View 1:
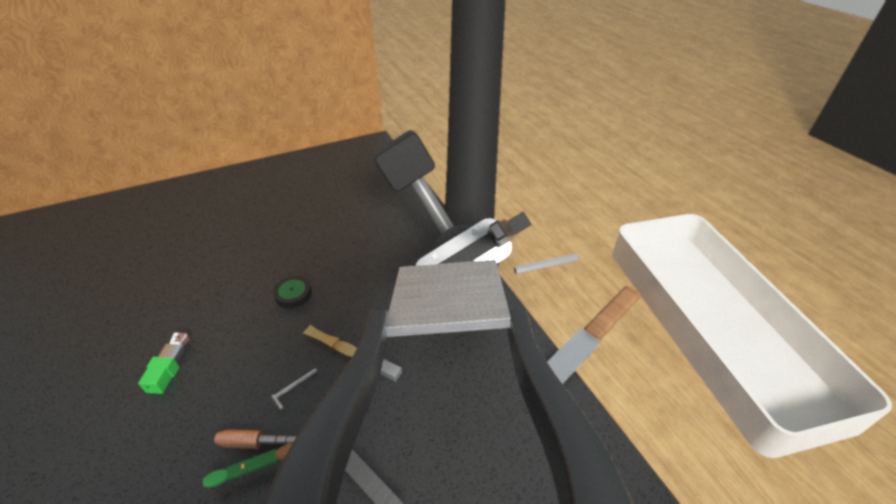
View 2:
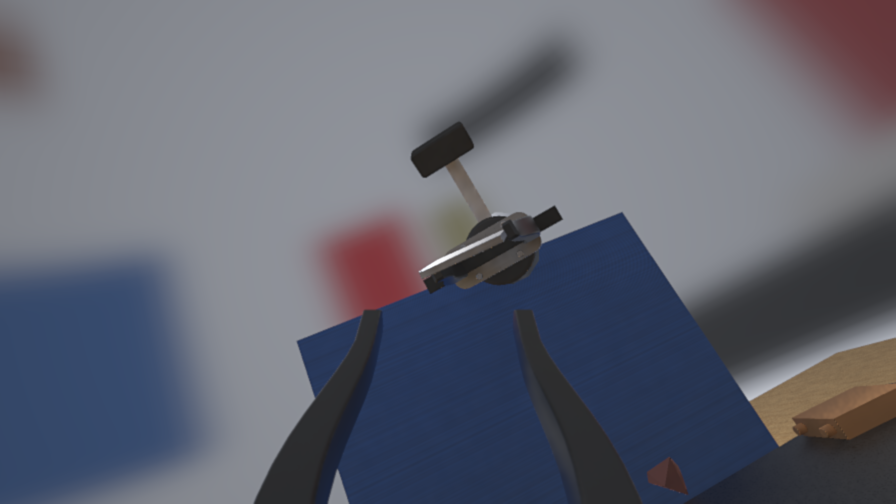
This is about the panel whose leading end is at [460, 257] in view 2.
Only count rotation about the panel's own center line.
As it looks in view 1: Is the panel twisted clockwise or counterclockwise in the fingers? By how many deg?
Counterclockwise, 5 deg

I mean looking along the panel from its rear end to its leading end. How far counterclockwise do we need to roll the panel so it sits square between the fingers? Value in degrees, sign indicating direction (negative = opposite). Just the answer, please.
-5

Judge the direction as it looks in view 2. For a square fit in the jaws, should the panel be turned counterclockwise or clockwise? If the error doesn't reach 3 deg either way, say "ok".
Counterclockwise

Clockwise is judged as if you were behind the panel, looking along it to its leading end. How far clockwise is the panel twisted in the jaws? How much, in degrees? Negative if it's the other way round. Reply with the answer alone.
-5
